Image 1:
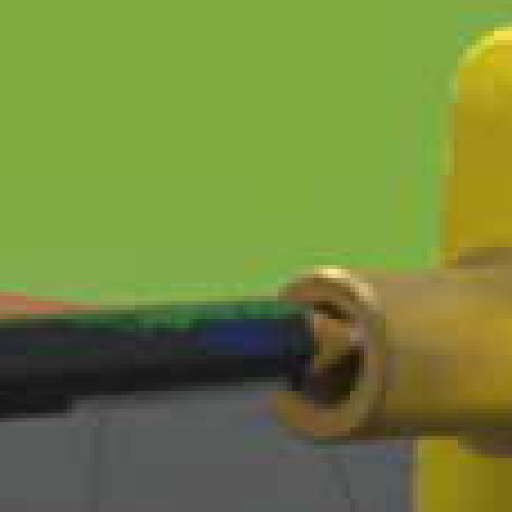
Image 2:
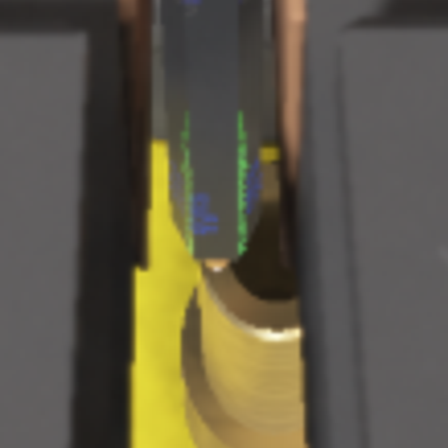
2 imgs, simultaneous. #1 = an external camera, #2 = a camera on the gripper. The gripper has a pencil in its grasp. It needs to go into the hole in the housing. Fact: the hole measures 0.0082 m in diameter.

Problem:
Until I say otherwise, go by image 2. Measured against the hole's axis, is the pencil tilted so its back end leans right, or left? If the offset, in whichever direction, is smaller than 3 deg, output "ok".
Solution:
ok

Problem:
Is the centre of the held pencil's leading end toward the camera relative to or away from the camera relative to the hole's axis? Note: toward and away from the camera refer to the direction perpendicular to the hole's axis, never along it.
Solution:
Toward

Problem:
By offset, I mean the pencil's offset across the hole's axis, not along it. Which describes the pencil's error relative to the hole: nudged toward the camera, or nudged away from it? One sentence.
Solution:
It's nudged toward the camera.

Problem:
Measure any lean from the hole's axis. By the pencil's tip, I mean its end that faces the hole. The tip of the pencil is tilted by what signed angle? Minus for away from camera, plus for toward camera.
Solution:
+2°
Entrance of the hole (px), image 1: [320, 356]
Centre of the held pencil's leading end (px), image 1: [361, 337]
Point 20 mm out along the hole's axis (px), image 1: [136, 361]
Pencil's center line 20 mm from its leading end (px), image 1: [174, 352]
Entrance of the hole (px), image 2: [275, 245]
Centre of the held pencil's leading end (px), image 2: [216, 265]
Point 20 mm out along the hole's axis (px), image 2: [277, 138]
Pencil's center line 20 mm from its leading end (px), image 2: [214, 147]
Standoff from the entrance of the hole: 1.5 mm
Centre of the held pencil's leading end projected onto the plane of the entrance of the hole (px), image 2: [216, 273]
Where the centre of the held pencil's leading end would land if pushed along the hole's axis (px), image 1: [374, 336]
